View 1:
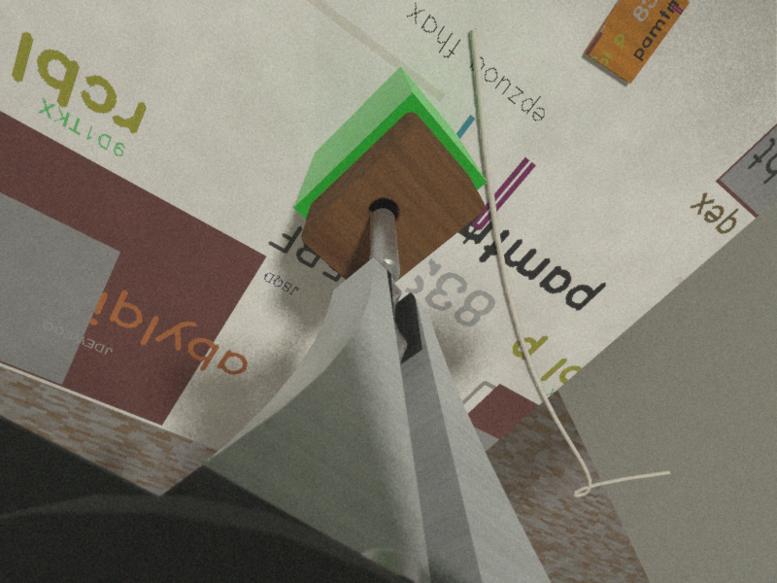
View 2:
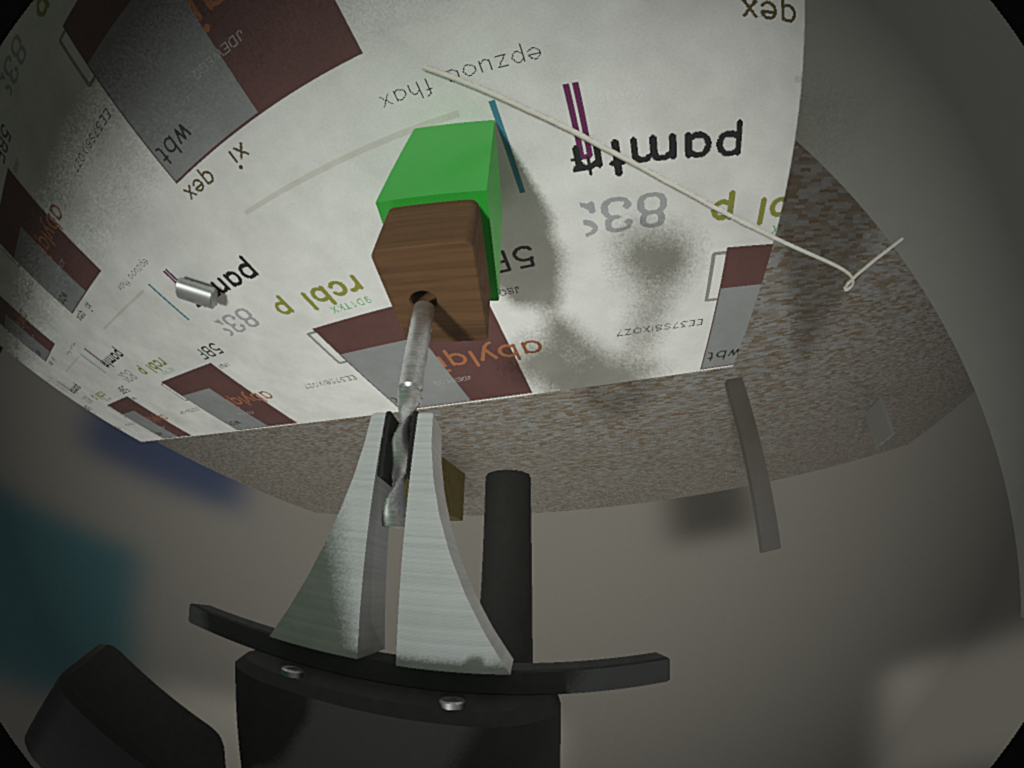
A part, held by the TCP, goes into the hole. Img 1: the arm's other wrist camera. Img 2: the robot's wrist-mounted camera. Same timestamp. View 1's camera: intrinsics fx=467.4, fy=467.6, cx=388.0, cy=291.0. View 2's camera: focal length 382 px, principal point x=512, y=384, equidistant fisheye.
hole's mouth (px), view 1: x=383, y=213
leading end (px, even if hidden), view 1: x=382, y=218
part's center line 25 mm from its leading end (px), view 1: x=384, y=262
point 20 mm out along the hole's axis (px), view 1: x=385, y=246
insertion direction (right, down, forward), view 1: [-0.03, -0.53, 0.85]
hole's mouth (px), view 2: x=423, y=300
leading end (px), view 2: x=424, y=306
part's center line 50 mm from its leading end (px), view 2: x=401, y=460
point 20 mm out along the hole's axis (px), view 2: x=414, y=352
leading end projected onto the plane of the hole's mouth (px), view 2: x=425, y=302
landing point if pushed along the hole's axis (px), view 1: x=382, y=216
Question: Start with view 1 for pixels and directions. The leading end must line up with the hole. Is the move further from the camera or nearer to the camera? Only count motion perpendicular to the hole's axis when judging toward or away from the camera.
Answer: nearer
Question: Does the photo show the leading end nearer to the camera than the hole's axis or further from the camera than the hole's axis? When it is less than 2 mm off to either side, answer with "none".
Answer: none
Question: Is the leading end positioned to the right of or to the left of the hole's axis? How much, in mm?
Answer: left, 0.3 mm
